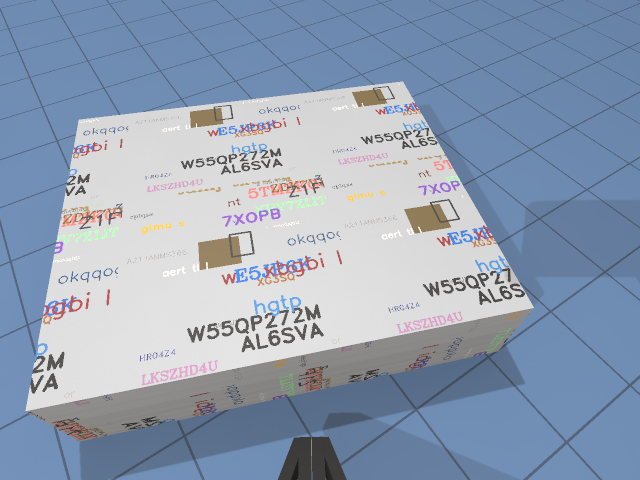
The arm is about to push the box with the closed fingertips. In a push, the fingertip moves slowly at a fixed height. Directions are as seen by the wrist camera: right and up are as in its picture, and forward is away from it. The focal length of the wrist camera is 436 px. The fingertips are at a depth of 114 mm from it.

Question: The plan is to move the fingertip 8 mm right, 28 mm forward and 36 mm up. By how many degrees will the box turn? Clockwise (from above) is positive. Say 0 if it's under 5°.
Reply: -10
